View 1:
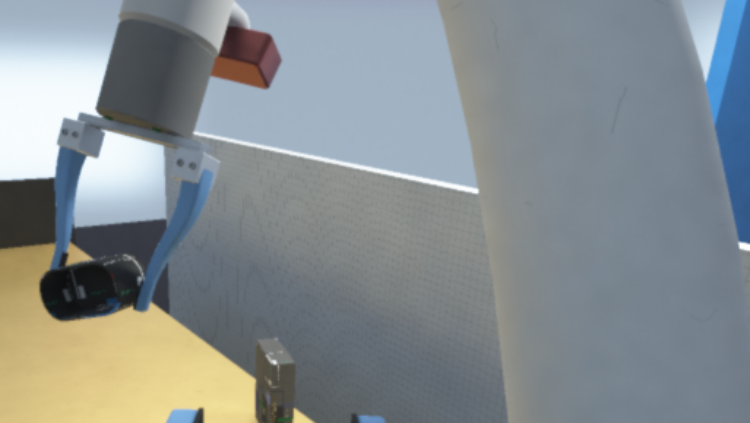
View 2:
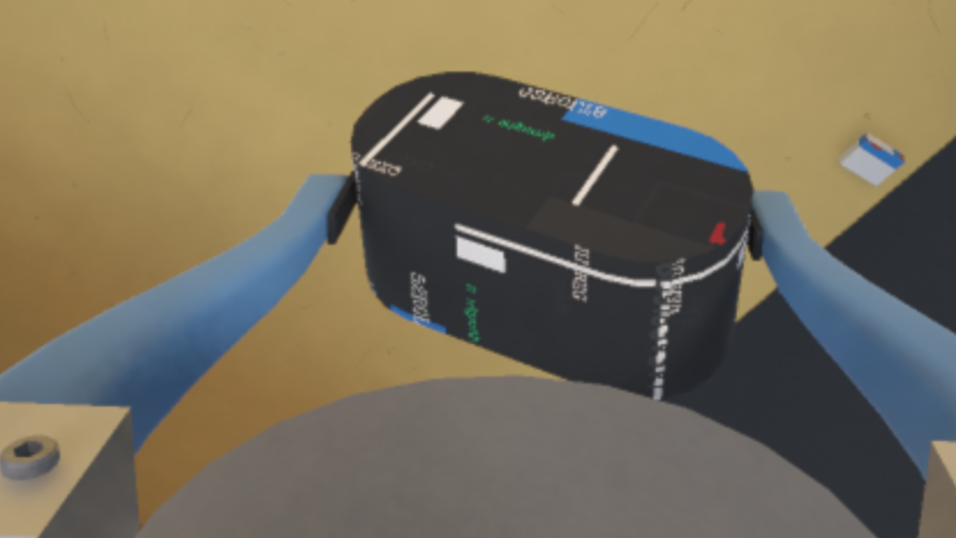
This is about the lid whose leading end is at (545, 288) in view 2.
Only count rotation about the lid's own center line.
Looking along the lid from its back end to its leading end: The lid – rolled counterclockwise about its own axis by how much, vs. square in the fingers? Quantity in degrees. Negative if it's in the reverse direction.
-24
